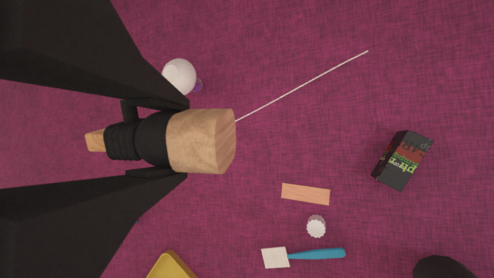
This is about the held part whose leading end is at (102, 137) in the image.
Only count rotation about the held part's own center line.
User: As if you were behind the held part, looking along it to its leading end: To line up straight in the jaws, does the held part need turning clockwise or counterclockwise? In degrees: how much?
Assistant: clockwise, 17°
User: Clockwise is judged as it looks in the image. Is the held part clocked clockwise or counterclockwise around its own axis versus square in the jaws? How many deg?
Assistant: counterclockwise, 17°
